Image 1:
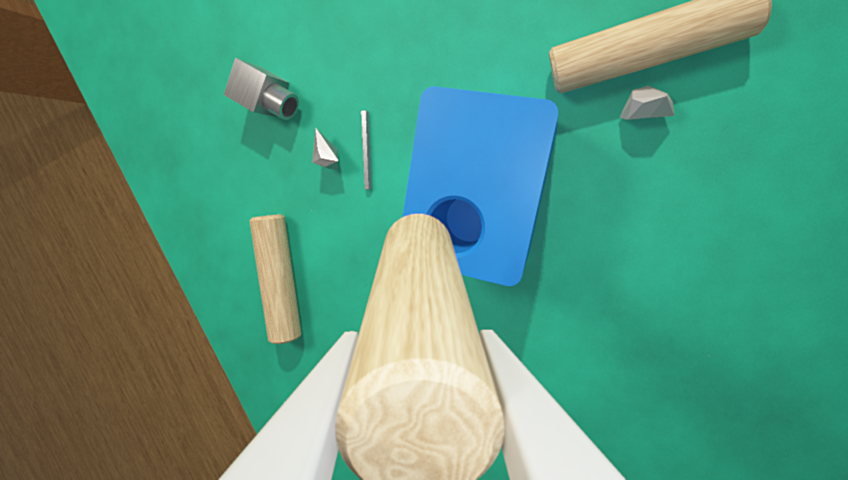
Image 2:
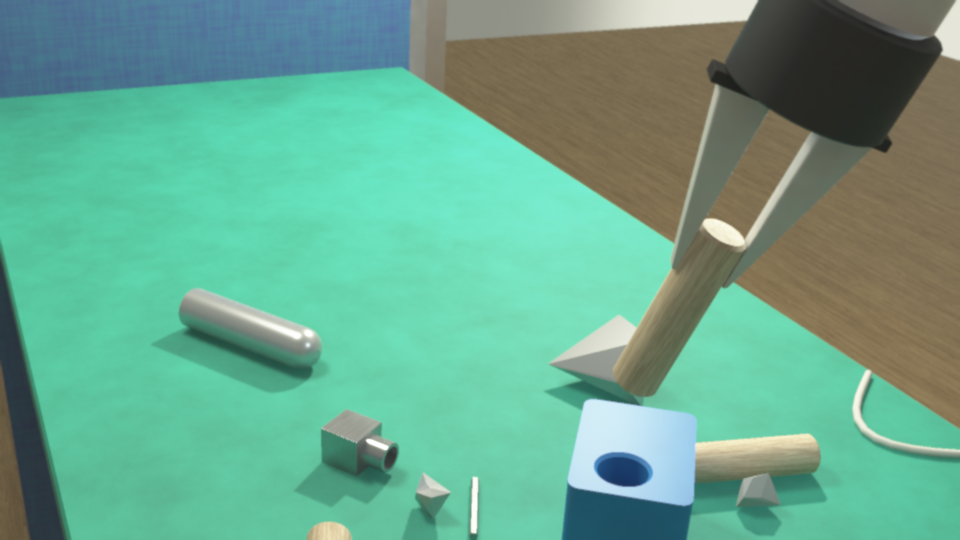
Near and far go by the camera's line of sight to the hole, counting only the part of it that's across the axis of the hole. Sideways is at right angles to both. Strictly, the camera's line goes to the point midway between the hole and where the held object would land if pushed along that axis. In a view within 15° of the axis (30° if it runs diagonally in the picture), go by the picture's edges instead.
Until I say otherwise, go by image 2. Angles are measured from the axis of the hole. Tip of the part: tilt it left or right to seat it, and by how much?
Right by 20°

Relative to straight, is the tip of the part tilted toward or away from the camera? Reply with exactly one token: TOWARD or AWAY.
AWAY
